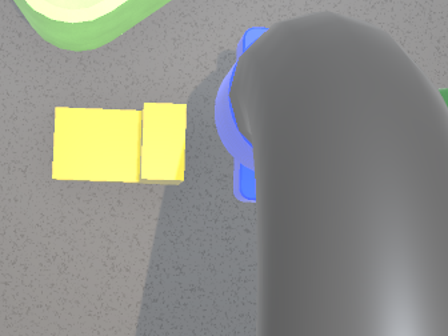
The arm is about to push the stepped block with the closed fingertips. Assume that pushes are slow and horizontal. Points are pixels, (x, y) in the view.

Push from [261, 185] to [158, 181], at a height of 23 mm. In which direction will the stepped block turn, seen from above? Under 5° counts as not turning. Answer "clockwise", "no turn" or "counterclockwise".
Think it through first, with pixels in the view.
In the view, it goes mostly left.
The center of mass is at [138, 145].
The push's line passes below the center of mass.
Pushing left, below the center of mass, turns it clockwise.
Answer: clockwise
